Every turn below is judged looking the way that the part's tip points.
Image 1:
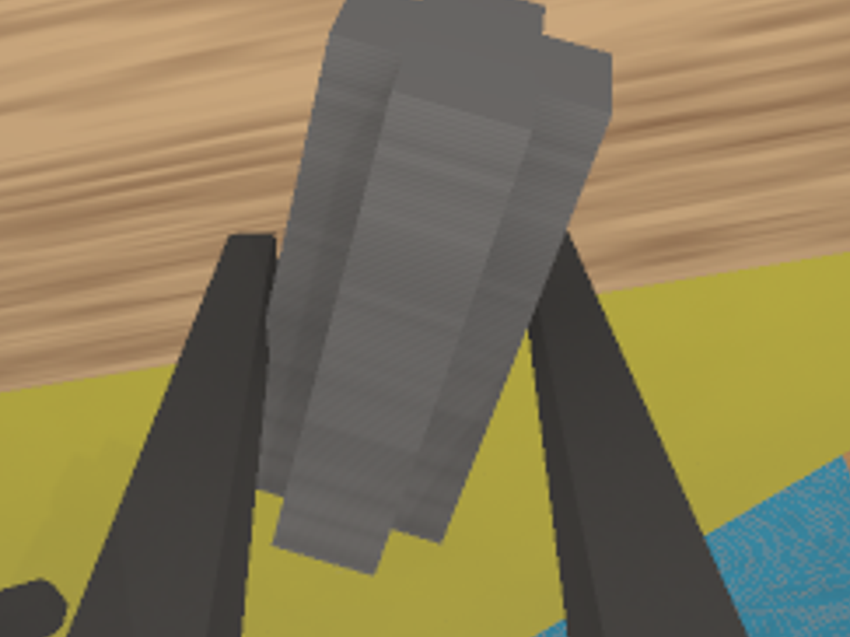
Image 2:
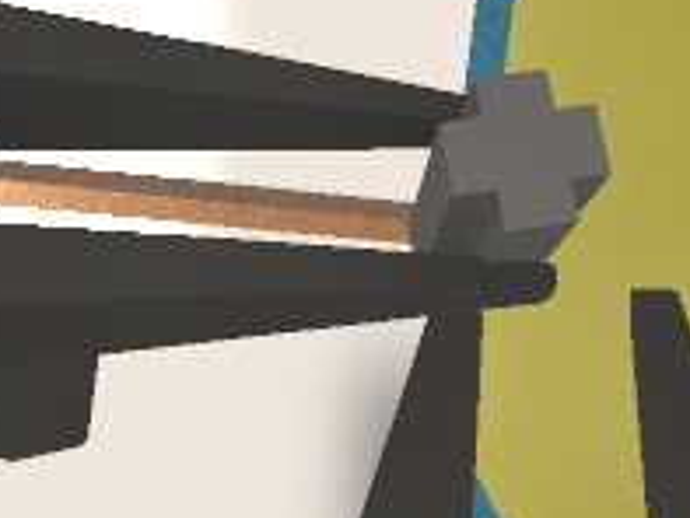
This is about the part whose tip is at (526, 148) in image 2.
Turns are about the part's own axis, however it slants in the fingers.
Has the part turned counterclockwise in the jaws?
No
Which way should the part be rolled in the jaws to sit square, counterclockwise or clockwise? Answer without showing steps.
Counterclockwise
